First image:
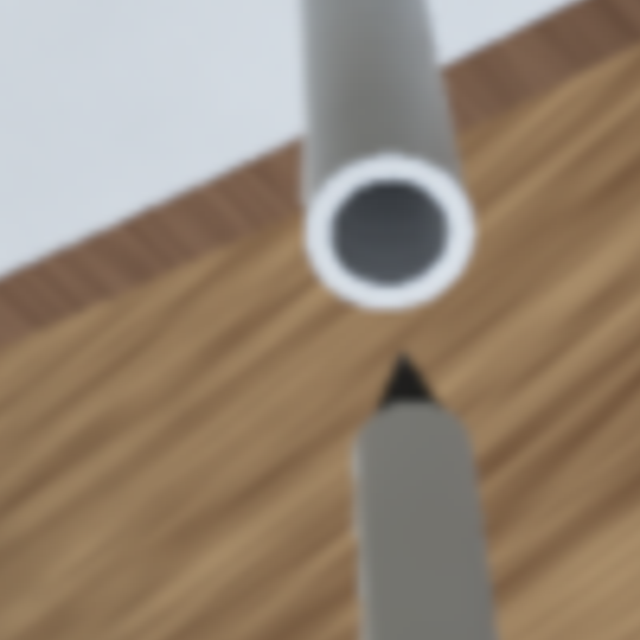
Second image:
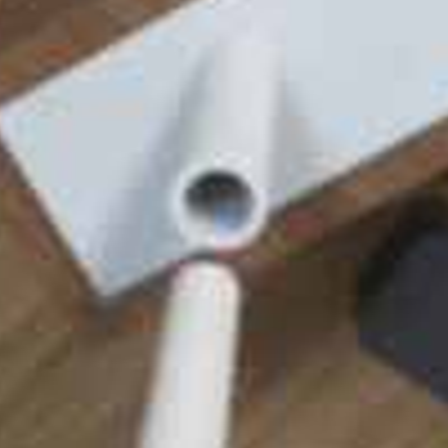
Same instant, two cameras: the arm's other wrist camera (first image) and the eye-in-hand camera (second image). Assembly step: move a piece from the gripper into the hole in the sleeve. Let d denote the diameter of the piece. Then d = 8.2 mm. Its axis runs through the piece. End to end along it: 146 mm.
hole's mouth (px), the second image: [218, 203]
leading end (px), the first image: [403, 356]
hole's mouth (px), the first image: [389, 233]
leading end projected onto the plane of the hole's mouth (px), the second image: [218, 200]
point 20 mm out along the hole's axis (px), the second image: [211, 253]
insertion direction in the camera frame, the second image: [-0.03, -0.19, 0.98]
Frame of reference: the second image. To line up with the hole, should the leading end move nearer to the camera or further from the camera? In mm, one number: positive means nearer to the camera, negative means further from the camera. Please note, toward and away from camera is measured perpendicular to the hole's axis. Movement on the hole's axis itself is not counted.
-0.4
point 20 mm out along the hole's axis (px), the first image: [401, 336]
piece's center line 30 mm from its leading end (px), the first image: [423, 573]
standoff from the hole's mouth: 22.8 mm
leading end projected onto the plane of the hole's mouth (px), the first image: [389, 237]
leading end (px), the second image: [210, 258]
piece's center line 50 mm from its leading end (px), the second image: [187, 411]
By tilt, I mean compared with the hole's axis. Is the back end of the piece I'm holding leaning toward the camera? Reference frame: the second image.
Yes.
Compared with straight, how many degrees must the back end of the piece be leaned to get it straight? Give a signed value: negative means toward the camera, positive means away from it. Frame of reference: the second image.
+2°
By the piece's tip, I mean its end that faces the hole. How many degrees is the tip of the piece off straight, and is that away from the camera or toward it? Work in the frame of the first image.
2°, toward the camera
